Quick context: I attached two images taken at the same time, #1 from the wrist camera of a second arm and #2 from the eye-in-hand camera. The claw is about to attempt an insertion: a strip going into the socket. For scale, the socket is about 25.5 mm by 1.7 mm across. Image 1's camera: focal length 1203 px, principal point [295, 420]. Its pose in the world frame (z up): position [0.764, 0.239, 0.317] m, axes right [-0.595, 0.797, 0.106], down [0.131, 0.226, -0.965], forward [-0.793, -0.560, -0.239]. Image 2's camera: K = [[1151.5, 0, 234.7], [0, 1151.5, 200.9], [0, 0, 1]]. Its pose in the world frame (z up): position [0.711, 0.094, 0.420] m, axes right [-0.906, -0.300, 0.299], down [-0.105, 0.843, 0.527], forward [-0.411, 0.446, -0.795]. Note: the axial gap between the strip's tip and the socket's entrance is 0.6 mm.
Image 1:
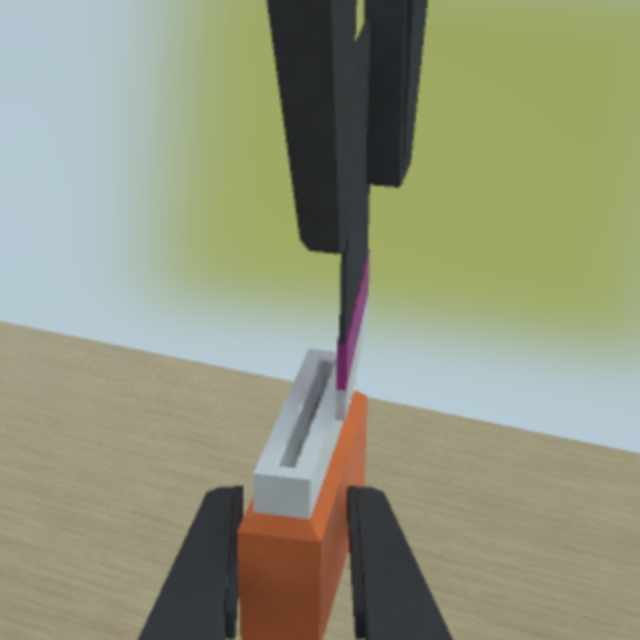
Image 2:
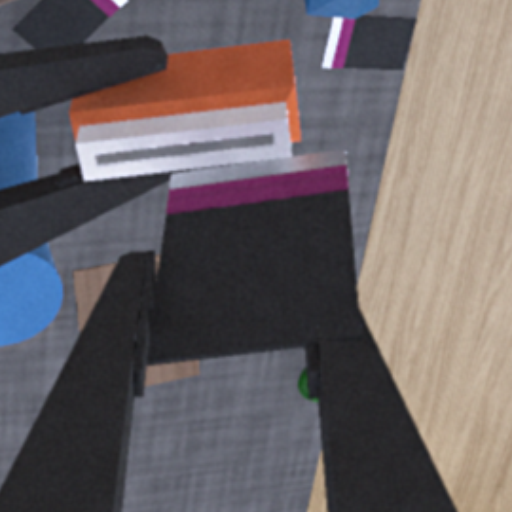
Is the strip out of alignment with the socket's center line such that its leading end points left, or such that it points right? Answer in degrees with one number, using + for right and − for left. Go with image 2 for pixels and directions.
2

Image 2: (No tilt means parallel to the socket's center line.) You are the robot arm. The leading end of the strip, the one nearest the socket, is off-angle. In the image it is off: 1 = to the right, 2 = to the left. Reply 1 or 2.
1

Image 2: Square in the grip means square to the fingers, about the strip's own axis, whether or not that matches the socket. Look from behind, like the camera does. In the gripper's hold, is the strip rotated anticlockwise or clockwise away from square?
It's rotated anticlockwise by 11 degrees.

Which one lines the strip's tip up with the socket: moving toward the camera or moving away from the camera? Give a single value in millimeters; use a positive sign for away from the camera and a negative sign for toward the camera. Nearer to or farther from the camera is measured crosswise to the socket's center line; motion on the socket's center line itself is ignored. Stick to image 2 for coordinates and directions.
-2

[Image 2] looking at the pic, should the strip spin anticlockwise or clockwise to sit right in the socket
clockwise

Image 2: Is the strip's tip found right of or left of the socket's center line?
right

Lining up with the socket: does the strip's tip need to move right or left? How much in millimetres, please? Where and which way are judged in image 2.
left, 10 mm
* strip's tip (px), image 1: [352, 366]
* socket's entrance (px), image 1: [309, 408]
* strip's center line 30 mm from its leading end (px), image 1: [358, 127]
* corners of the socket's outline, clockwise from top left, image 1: [322, 358], [335, 359], [294, 466], [278, 464]
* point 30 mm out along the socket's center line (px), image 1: [311, 156]
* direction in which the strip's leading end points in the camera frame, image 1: [0.00, 0.85, 0.53]
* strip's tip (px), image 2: [258, 165]
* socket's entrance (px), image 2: [184, 150]
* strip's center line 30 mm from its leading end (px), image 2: [253, 297]
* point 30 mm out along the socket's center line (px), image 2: [175, 279]
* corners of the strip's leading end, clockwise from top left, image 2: [171, 173], [345, 149], [346, 156], [173, 180]
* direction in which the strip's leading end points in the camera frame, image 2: [0.03, -0.55, 0.83]
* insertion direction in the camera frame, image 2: [0.00, -0.55, 0.84]
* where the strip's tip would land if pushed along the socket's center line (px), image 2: [258, 162]
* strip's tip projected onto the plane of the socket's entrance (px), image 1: [352, 371]
